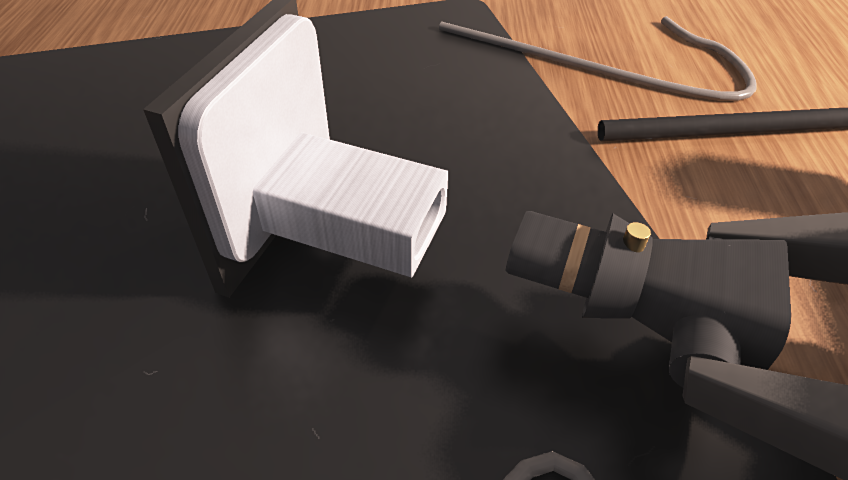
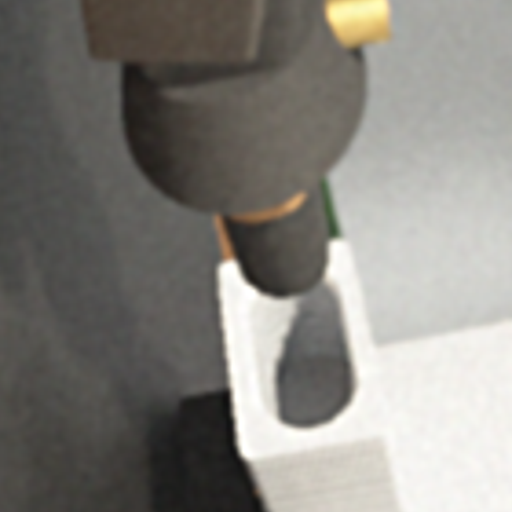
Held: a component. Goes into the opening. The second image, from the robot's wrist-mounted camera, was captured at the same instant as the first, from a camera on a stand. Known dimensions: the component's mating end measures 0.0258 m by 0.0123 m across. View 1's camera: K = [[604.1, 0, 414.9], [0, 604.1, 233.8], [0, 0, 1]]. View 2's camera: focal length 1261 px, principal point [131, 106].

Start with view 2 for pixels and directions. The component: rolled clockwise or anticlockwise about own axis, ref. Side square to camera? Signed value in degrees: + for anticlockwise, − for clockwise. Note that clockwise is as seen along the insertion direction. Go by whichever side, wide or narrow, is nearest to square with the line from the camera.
-8
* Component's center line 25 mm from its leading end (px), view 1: [592, 263]
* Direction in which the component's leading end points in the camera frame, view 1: [-0.93, -0.28, 0.25]

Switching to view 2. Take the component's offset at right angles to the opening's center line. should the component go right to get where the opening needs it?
no

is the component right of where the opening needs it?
yes
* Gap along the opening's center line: 29.8 mm
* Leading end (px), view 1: [516, 240]
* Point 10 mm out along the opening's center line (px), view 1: [457, 231]

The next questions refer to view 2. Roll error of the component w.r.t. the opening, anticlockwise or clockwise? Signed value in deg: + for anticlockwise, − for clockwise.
-3

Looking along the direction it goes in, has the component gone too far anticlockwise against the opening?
No

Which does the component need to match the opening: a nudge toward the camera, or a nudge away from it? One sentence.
It needs a nudge away from the camera.

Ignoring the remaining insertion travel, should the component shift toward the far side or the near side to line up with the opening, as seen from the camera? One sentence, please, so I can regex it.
It should shift toward the far side.
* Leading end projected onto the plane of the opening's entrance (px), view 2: [316, 342]
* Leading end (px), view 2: [281, 222]
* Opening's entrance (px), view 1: [430, 223]
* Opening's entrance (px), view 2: [297, 343]
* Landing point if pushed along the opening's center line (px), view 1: [430, 216]
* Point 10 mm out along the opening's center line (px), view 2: [285, 306]
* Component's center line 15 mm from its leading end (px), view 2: [259, 149]

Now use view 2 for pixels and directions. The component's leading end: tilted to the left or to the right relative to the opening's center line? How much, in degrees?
0°

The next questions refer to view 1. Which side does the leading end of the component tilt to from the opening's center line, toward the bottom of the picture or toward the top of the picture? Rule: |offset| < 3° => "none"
none
